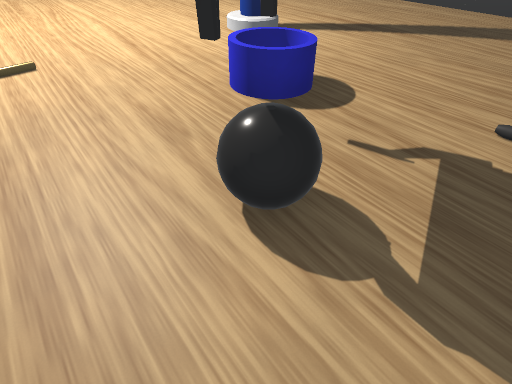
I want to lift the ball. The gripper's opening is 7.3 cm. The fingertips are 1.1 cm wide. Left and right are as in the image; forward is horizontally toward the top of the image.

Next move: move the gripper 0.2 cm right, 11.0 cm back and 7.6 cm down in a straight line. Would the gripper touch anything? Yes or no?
Yes
